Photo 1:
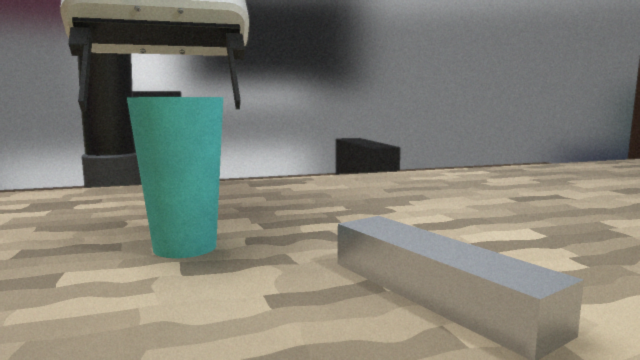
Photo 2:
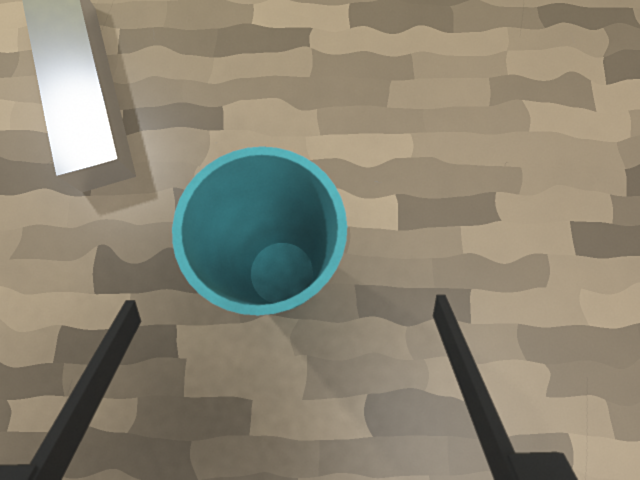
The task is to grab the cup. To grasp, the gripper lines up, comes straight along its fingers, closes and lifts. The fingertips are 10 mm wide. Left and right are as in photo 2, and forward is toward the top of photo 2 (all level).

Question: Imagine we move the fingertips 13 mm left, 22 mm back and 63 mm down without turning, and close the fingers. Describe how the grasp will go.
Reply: The fingers miss it, and close on air.

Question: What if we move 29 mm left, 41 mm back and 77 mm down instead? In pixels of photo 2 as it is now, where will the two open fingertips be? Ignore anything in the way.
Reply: (135, 401) and (344, 396)

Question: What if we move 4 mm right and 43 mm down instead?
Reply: (185, 317) and (417, 313)
